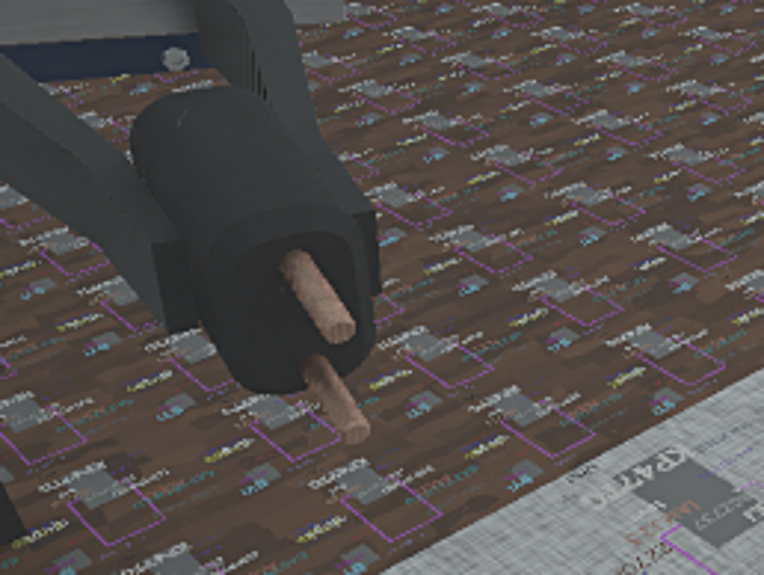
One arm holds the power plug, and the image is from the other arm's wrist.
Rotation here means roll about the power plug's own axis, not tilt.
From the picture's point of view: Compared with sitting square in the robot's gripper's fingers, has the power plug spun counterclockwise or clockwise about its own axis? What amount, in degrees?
Counterclockwise, 4 degrees
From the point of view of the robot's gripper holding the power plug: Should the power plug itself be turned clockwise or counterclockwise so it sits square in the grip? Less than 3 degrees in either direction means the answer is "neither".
Counterclockwise
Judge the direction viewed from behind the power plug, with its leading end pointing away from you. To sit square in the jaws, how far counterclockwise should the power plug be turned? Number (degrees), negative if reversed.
4
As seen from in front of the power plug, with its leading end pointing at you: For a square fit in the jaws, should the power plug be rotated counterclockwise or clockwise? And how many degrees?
Clockwise, 4 degrees
